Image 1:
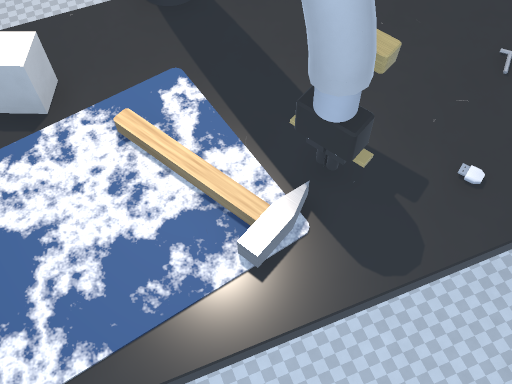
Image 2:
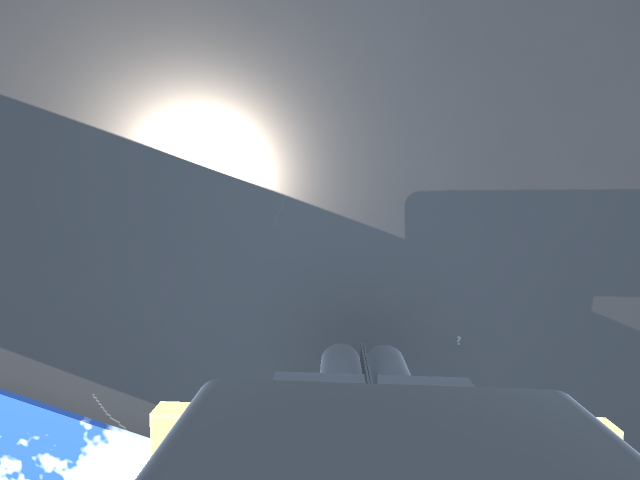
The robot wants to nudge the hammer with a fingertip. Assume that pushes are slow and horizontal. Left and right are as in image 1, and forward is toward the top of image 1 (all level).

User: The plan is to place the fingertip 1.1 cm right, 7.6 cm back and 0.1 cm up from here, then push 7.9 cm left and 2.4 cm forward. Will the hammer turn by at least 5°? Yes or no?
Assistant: Yes
